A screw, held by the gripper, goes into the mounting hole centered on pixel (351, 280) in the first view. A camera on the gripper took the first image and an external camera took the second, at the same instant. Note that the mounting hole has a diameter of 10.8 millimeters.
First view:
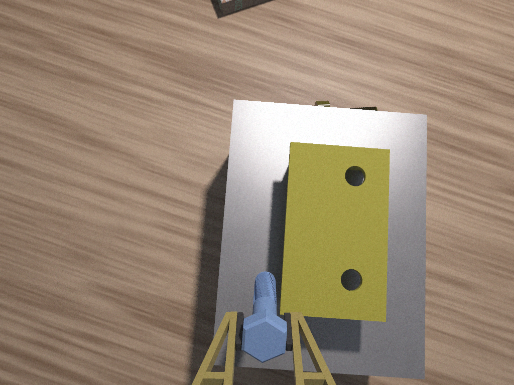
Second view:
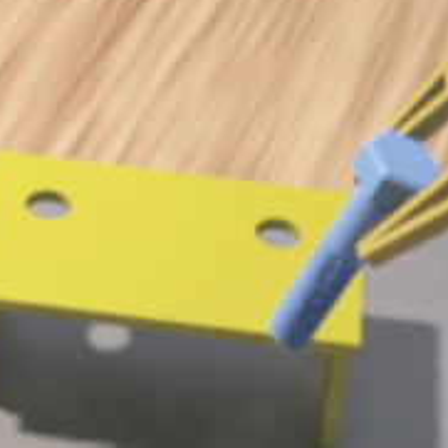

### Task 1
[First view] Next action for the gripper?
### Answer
Swing the screw's rear end 3.0° right and 20.3° toward the top of the picture, pivoting on its leading end. Move the screw 43.4 mm right. Then slide it straight in.
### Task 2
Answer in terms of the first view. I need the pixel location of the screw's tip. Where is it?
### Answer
(265, 280)
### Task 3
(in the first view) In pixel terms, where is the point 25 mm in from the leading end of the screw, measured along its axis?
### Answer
(264, 304)
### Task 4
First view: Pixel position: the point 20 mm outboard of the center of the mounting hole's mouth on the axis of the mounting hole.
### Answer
(362, 282)
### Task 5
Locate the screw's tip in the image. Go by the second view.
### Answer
(288, 332)
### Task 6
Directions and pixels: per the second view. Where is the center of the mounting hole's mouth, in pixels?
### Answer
(278, 233)
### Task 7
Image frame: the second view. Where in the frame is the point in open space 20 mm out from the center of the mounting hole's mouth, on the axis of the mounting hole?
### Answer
(287, 163)
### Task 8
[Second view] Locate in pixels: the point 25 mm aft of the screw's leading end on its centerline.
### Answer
(341, 254)
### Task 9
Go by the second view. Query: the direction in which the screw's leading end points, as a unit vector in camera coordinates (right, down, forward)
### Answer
[-0.37, 0.76, 0.53]
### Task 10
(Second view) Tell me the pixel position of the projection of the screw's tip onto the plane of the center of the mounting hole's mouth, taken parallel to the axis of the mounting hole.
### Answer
(284, 362)
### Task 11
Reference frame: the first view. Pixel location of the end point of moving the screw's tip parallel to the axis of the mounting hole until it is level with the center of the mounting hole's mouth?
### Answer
(264, 279)
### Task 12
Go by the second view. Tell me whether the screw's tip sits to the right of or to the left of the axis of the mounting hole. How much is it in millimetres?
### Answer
4.8 mm right
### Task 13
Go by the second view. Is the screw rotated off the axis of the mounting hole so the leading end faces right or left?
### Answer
Left
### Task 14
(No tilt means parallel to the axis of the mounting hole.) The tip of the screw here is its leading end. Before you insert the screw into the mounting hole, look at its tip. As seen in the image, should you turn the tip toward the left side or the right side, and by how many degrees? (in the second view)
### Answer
The right side, 20.5 degrees
